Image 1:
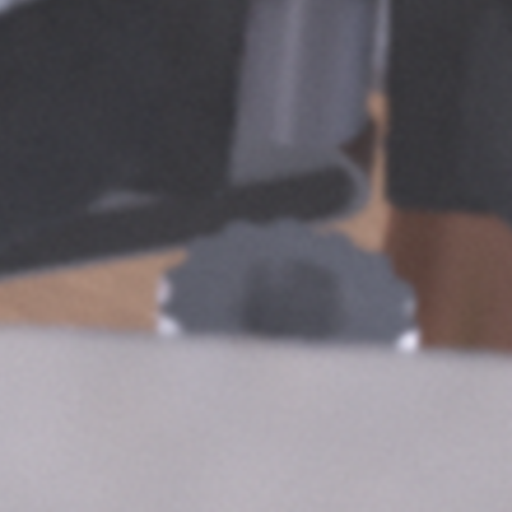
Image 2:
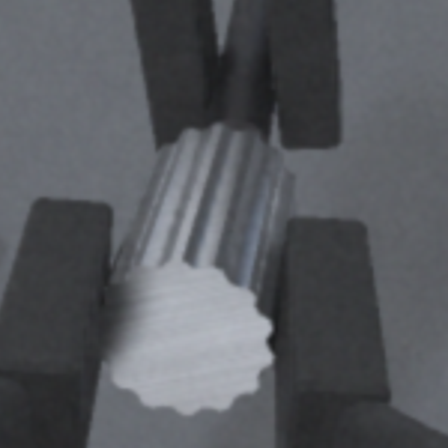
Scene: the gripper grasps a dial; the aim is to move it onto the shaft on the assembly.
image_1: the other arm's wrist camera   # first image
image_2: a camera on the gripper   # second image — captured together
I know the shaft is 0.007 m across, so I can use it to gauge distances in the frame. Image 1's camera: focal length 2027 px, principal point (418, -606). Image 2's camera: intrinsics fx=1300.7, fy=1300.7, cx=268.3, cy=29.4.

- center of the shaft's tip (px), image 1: (305, 106)
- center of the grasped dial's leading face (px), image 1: (288, 300)
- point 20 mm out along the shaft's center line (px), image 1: (276, 406)
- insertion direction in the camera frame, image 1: [0.10, -0.96, -0.28]
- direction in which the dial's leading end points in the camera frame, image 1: [0.13, -0.97, -0.22]
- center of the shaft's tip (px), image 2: (234, 148)
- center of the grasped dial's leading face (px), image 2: (222, 192)
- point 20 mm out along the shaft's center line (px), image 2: (213, 265)
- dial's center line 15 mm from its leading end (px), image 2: (198, 280)
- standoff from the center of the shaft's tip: 11.1 mm
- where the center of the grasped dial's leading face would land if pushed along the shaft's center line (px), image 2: (233, 132)
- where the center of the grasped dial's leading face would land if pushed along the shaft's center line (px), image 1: (305, 129)
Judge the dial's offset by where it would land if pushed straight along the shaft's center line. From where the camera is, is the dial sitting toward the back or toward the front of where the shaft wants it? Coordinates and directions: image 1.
front
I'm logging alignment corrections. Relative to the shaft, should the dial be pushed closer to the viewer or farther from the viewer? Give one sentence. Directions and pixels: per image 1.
It should be pushed farther from the viewer.
